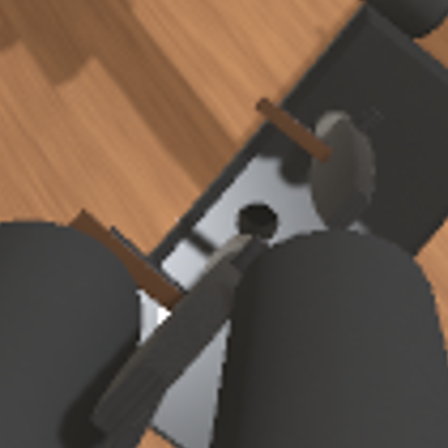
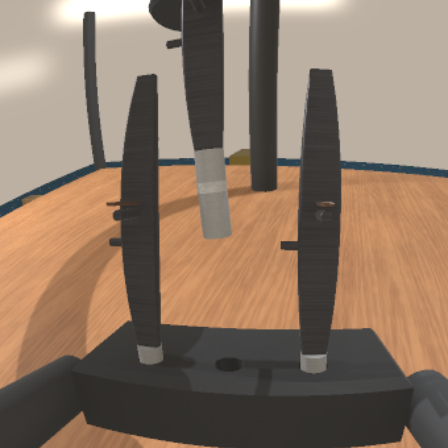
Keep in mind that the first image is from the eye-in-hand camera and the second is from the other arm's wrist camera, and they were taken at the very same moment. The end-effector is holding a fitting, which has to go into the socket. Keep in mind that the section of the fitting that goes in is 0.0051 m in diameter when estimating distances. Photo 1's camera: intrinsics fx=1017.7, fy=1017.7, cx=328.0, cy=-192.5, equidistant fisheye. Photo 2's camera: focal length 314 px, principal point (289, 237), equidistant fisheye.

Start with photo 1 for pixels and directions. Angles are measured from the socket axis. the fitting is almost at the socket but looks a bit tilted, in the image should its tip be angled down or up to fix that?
its tip should be angled up.

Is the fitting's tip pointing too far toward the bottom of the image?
Yes

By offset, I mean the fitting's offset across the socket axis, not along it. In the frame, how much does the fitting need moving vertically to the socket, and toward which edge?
1.5 mm, toward the bottom edge

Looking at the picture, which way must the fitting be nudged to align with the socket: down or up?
Down

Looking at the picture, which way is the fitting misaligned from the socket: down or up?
Up
